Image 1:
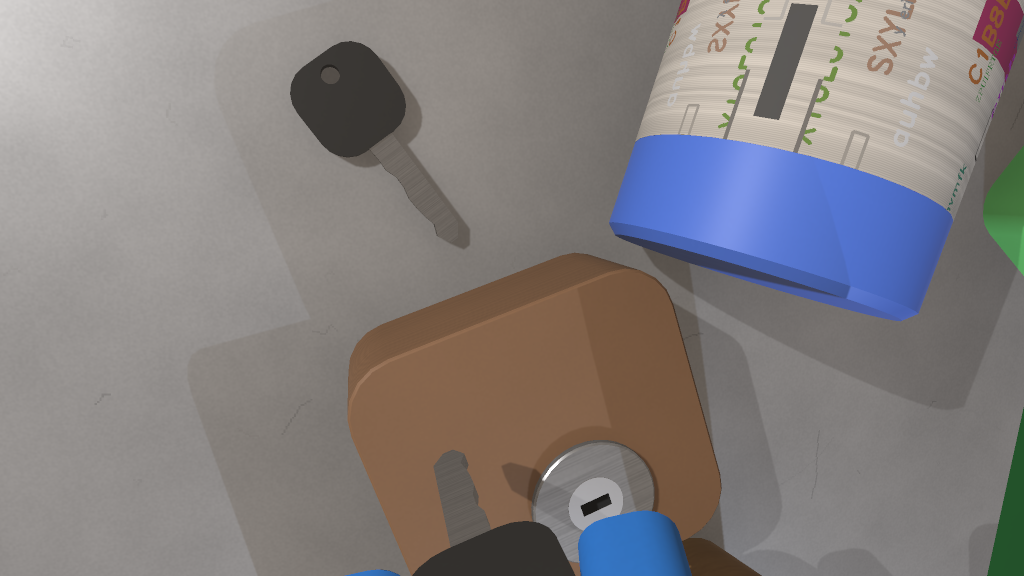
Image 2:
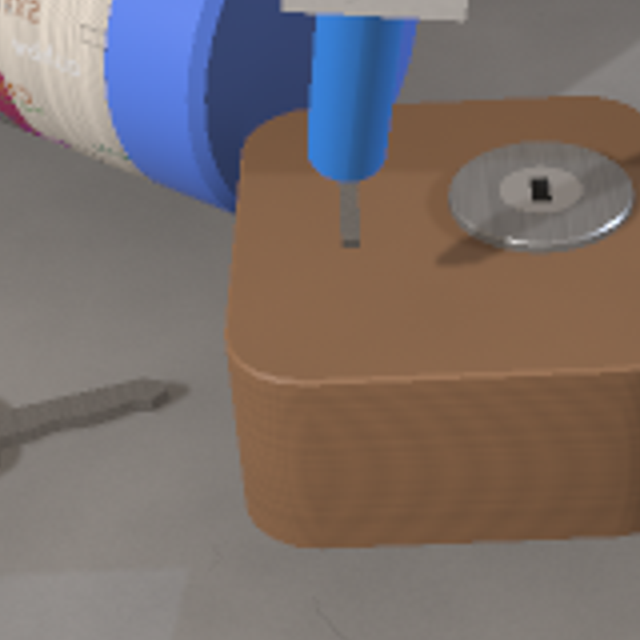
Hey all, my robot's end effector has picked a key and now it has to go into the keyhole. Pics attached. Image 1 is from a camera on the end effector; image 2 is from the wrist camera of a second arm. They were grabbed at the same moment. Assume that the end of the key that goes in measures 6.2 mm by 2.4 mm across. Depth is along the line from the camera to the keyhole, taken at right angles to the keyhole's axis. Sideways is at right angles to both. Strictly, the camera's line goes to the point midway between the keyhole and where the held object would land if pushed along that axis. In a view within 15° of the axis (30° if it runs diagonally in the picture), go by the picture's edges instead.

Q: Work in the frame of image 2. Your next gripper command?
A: Shift the key 27.0 mm to the right and 24.8 mm away from the viewer. Then guide it straight in.
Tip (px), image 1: (450,457)
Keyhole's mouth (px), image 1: (596,504)
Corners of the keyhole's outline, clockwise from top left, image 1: (580,505), (608,492), (611,503), (583,516)
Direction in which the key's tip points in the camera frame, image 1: [-0.22, -0.20, 0.95]
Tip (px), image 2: (351,244)
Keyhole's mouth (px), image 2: (540,189)
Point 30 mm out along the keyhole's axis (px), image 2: (540,9)
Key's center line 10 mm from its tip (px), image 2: (348,183)
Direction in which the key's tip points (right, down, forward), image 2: [0.02, 0.78, 0.62]
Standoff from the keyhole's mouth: 8.9 mm
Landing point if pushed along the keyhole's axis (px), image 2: (354,296)
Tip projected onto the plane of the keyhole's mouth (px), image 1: (443,437)
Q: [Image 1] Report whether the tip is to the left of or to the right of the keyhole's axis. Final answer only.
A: Left
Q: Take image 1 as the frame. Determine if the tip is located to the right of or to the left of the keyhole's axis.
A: Left
